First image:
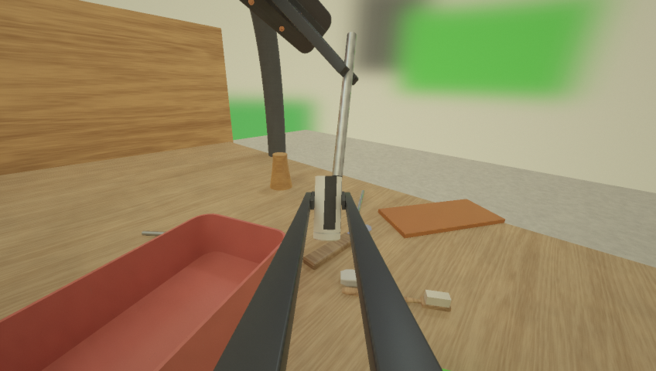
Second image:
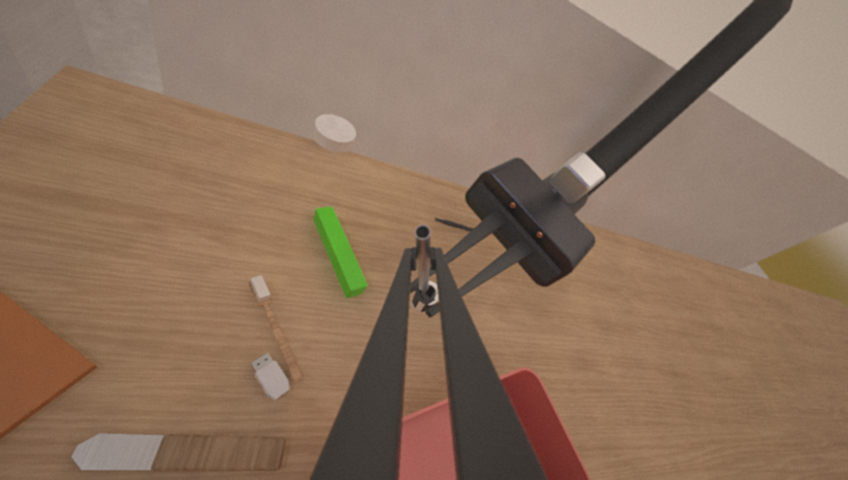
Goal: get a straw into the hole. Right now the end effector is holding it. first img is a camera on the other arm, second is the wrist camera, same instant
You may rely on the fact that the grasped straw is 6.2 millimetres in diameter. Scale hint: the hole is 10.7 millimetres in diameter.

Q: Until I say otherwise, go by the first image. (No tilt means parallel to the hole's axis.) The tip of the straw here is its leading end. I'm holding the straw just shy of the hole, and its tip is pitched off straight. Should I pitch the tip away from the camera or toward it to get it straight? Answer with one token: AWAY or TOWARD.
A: AWAY
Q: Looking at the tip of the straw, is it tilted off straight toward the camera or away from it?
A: Toward
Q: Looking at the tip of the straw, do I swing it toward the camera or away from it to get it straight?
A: Away
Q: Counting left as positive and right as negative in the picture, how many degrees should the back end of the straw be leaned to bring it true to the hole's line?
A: 4.3°
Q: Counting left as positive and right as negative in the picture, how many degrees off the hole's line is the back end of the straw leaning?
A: -4.3°
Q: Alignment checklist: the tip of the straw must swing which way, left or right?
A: right
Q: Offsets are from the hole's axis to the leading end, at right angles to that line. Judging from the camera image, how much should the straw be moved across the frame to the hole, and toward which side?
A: 4.9 mm toward the left
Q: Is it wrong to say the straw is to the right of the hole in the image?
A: No
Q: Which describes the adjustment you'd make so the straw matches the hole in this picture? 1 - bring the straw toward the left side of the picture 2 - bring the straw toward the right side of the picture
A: 1
